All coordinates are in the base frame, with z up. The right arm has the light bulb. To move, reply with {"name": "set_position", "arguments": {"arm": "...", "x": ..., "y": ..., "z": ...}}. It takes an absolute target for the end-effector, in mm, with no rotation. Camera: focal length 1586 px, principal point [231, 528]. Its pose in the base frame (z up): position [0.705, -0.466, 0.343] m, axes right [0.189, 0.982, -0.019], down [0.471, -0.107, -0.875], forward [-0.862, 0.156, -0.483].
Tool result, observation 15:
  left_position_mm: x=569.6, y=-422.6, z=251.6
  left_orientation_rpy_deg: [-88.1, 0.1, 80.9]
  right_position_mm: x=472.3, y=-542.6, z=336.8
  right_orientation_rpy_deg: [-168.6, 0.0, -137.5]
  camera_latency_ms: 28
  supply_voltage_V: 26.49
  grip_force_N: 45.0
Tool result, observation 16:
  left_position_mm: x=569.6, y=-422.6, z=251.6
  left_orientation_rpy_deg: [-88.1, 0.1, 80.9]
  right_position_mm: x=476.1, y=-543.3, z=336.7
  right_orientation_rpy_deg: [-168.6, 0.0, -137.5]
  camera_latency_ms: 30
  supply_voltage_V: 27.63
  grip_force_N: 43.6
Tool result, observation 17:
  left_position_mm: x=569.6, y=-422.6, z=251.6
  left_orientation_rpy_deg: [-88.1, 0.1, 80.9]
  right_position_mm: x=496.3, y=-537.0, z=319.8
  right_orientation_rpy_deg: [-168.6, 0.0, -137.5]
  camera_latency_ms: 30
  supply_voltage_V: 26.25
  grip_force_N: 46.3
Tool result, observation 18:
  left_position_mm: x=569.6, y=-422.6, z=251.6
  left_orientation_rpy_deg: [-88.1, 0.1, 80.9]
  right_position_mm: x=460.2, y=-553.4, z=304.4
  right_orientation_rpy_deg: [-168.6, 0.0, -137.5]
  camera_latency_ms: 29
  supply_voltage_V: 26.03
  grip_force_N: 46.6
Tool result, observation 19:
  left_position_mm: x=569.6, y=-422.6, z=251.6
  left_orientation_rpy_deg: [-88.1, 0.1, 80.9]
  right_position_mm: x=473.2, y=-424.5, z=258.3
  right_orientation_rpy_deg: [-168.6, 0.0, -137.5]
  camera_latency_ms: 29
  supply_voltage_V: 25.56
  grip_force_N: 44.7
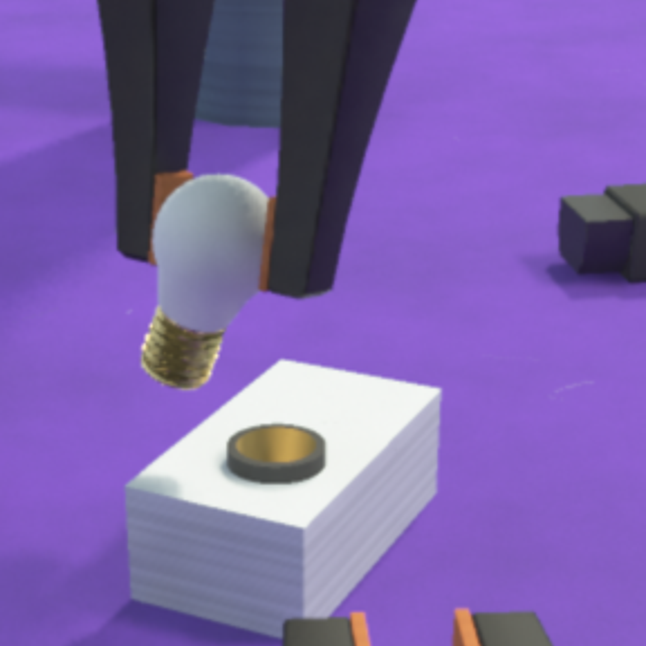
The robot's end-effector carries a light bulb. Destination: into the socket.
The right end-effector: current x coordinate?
473.2
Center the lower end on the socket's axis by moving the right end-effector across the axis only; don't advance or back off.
{"name": "set_position", "arguments": {"arm": "right", "x": 478.2, "y": -408.5, "z": 258.3}}
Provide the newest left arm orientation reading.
[-88.1, 0.1, 80.9]
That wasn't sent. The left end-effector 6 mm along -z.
{"name": "set_position", "arguments": {"arm": "left", "x": 569.6, "y": -422.6, "z": 245.6}}
